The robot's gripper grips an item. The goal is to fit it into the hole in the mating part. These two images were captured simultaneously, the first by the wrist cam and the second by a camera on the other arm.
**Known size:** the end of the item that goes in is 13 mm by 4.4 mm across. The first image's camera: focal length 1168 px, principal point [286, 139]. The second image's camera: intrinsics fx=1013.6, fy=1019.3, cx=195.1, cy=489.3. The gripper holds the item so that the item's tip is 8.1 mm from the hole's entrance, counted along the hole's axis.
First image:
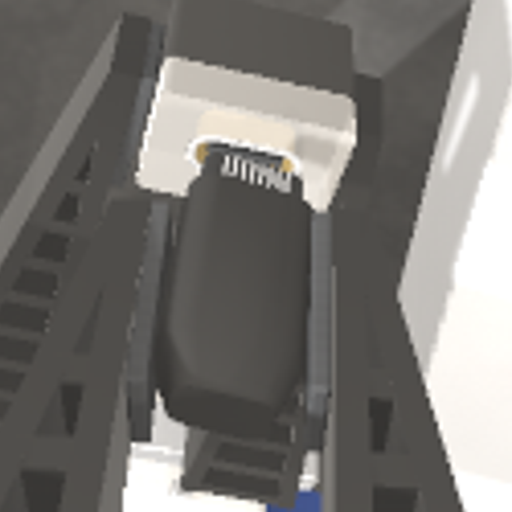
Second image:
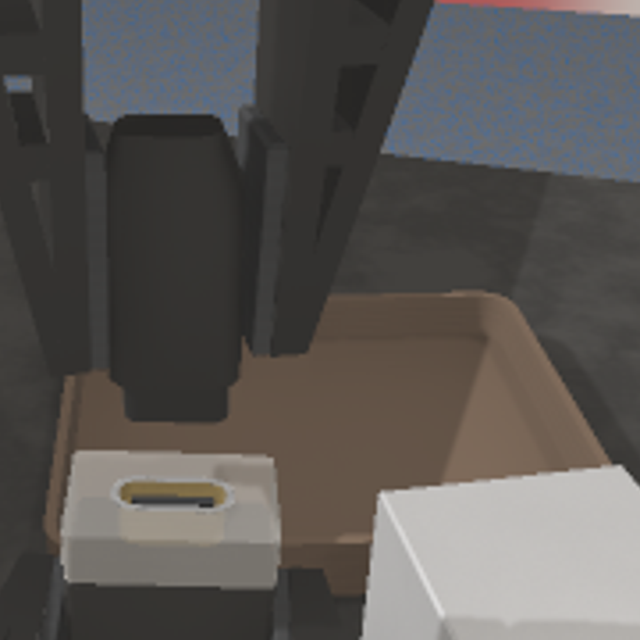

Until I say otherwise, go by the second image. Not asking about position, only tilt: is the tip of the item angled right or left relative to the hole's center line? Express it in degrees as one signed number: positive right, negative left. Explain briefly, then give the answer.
Tip at [176, 413]
30 mm back along its center line: [169, 177]
If it were straight, that would be at [183, 176]
The difference has a component of 13.8 px left
At about 9.41 px/mm, that's 13.8 / 9.41 = 1.5 mm
Its tail end leans asin(1.5 / 30) = 3° that way, so its tip points right
=> +3
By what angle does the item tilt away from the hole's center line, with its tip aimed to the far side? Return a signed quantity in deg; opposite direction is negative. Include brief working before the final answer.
If it were straight, the item would be seen about 57° from end-on
It's seen about 56° from end-on
Its tail end leans 57 - 56 = 1° to the near side, so its tip points to the far side
=> +1
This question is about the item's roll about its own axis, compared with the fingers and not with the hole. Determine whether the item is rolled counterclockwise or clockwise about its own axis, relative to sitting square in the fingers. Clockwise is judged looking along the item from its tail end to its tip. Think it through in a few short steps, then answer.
Across its tip, its midline runs from [124, 412] to [228, 414]
Square in the fingers, that would run from [124, 420] to [227, 406]
So it's rolled about 16° clockwise
=> Clockwise
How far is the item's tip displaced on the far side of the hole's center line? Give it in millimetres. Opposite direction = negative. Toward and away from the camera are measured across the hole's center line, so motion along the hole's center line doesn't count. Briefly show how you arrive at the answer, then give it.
The second image: tip at [176, 413], hole at [172, 494]
The first image: tip at [253, 173], hole at [244, 161]
Let g be the gap along the axis, d the offset away from the second image's camera, and s the offset to the right in the second image
s ≈ 0.2 mm
In the second image it looks 10.0 mm out along the axis: 0.79 g + 0.61 d = 10.0
In the first image it looks 1.5 mm out along the axis: 0.69 g - 0.71 d + 0.14 s = 1.5
Solving: g = 8.1 mm, d = 5.8 mm
=> +5.8
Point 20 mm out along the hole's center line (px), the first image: [236, 274]
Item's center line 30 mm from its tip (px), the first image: [226, 369]
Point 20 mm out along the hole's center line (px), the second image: [176, 353]
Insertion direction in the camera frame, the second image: [-0.04, 0.79, 0.61]
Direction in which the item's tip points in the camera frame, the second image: [0.01, 0.79, 0.62]
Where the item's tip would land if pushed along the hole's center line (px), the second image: [174, 466]
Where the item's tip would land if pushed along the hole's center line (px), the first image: [256, 130]
